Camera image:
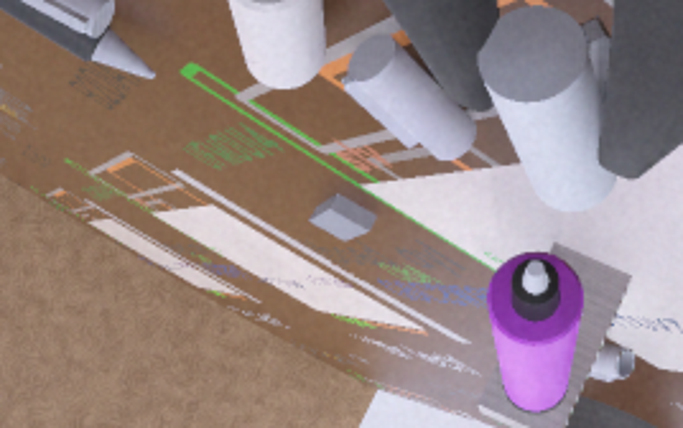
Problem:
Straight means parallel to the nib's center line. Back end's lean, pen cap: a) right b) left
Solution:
b

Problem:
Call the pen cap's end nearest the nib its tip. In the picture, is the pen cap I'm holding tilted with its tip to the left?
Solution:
No

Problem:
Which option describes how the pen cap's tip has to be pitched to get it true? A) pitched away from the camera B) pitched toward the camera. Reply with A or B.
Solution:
A

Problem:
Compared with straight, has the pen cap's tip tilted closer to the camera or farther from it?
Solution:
Closer to the camera.

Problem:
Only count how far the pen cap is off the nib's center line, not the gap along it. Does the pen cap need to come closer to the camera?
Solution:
Yes.

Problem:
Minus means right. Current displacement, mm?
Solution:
-4 mm

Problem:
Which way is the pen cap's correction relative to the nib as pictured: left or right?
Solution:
Left
